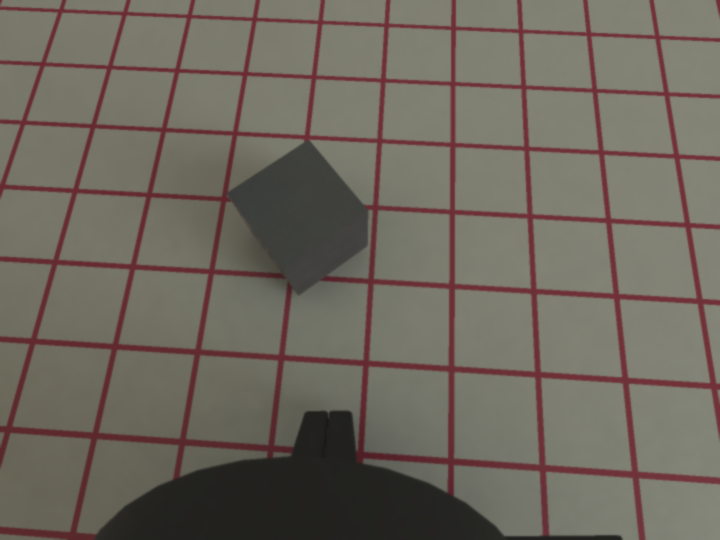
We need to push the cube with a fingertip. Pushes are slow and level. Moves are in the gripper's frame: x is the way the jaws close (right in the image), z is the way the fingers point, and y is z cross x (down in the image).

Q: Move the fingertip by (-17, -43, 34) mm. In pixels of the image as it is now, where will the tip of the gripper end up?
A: (277, 231)

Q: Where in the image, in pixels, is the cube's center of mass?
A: (303, 222)

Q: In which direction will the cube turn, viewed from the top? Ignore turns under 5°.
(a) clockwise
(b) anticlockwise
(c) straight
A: a

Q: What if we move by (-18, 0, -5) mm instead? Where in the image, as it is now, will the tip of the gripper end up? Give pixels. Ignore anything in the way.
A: (257, 429)
